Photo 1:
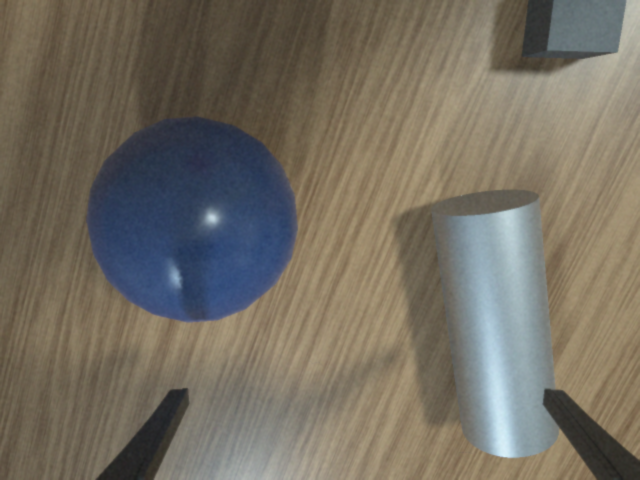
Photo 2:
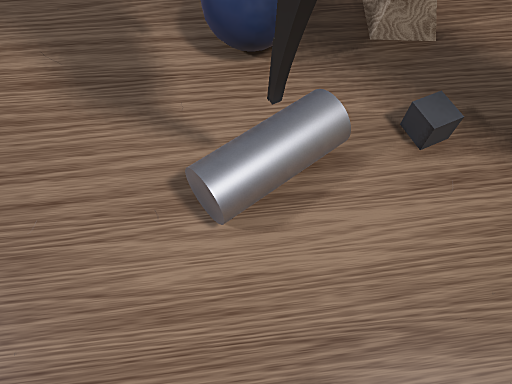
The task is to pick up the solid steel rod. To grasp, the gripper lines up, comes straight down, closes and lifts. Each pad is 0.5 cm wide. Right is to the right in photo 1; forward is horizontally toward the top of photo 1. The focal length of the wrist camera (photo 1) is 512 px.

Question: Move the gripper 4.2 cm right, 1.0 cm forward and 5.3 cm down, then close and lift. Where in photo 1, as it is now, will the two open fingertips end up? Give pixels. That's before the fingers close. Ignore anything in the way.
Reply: [336, 295] and [601, 294]

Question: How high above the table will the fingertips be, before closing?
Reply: 1.1 cm

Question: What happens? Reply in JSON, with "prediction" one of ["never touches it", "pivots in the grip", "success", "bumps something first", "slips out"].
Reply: {"prediction": "success"}

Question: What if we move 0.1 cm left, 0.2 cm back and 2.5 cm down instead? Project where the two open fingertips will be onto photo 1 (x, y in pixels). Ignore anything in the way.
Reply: [206, 360] and [507, 360]

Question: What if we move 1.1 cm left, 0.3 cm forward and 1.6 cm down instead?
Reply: [166, 358] and [486, 358]

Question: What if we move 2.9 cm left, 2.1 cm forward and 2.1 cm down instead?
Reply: [109, 297] and [428, 296]
